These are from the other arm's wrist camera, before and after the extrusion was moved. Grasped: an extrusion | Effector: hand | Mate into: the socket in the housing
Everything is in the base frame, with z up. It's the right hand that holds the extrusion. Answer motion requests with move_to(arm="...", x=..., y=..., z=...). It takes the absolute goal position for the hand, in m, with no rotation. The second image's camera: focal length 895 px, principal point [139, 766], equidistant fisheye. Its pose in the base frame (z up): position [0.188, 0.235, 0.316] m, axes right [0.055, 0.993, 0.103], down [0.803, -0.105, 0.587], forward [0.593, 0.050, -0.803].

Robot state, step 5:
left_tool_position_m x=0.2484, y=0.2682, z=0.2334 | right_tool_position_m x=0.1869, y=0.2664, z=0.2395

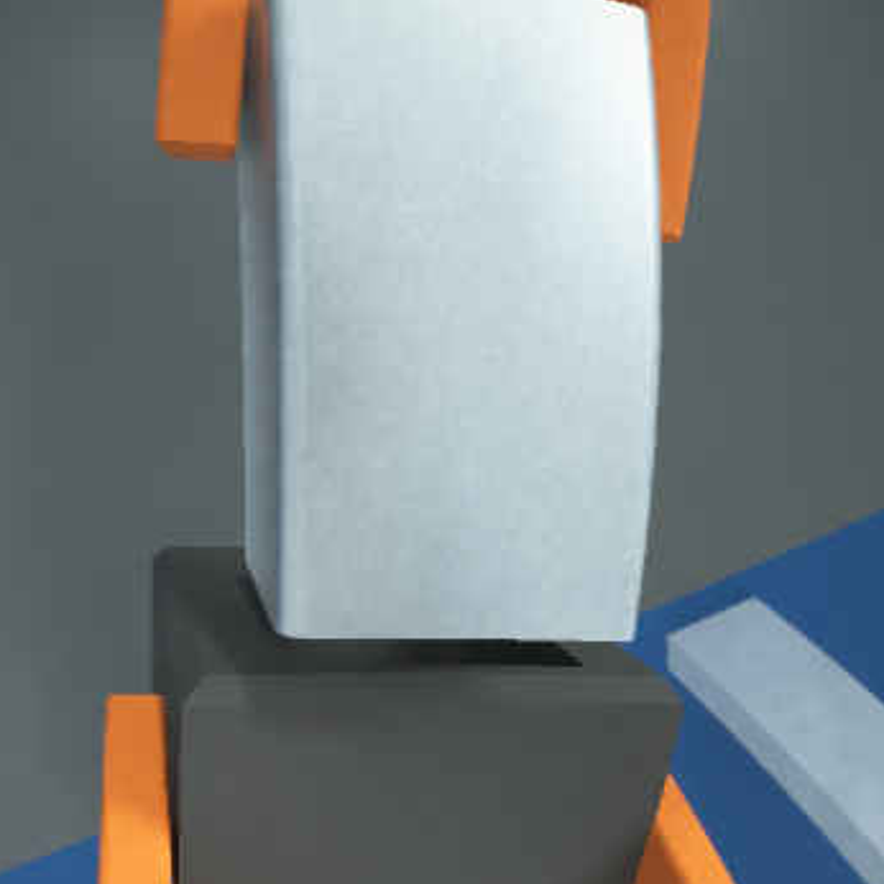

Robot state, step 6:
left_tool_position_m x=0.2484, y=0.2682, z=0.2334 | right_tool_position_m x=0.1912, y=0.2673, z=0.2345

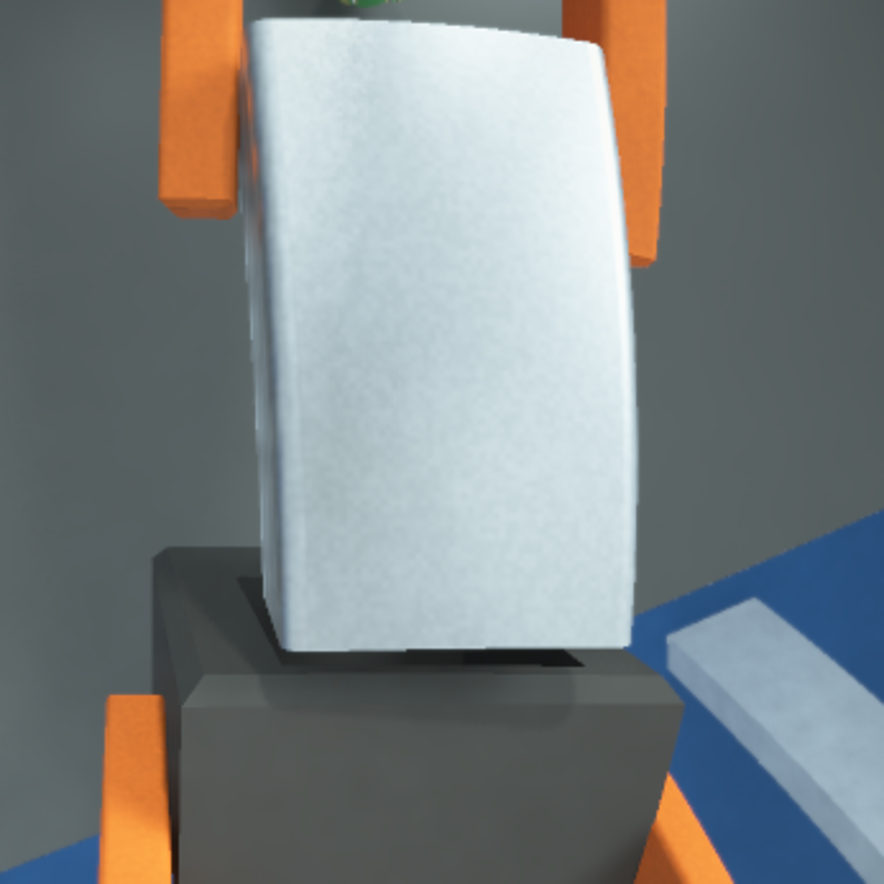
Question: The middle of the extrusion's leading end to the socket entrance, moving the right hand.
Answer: move_to(arm="right", x=0.1969, y=0.2685, z=0.2237)
